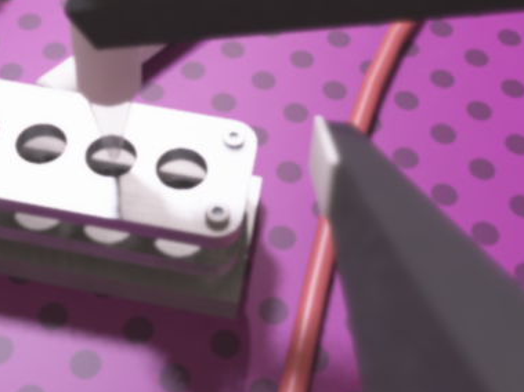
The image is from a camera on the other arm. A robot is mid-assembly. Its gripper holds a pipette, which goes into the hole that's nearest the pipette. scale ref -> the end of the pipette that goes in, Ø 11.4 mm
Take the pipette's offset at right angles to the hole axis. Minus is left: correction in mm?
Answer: -0.8 mm

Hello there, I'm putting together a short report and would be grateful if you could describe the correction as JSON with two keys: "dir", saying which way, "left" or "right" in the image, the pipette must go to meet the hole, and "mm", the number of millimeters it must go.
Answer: {"dir": "left", "mm": 0.8}

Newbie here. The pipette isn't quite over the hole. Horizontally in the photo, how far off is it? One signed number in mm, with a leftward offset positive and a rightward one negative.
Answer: -0.8 mm

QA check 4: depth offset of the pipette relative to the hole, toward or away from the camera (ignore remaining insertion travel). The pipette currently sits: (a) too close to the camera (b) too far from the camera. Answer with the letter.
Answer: a

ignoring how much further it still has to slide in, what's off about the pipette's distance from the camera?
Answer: it's too close

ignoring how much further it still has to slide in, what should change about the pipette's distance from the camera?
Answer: make it farther
